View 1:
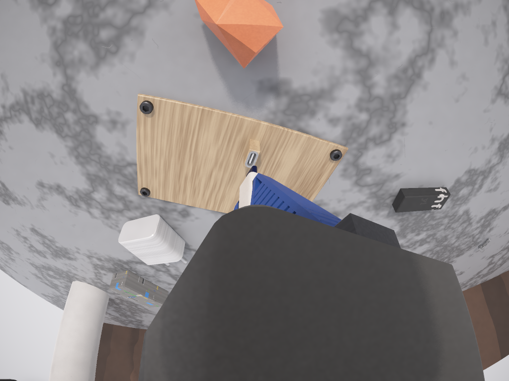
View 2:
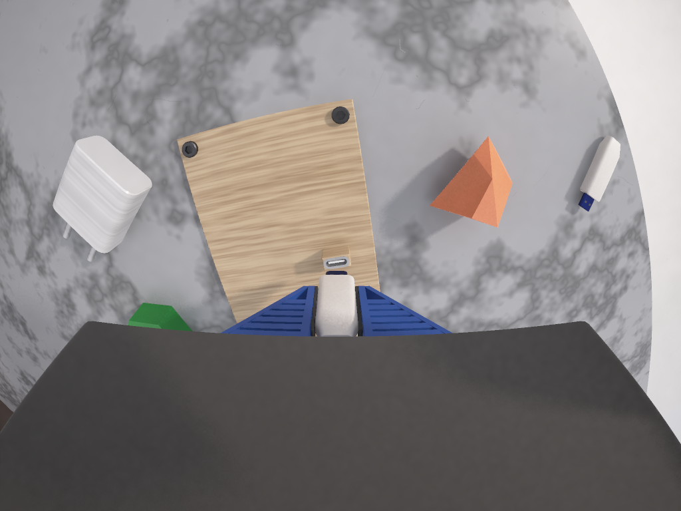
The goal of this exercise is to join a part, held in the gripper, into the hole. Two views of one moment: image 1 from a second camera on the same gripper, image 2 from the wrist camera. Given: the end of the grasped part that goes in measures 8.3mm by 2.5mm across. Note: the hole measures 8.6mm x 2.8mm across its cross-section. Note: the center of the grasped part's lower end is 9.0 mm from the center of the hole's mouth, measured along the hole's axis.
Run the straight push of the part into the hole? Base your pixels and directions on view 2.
Not yet. Roll the part 10° counterclockwise, as seen from its back end. Then slide it straight in.
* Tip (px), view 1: [251, 171]
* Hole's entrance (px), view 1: [251, 159]
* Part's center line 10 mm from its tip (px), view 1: [251, 186]
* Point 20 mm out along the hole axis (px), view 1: [251, 188]
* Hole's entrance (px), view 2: [336, 262]
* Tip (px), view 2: [336, 273]
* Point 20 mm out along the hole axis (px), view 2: [336, 289]
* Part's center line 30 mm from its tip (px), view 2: [336, 322]
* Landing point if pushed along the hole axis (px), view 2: [336, 262]
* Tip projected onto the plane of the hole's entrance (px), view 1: [251, 159]
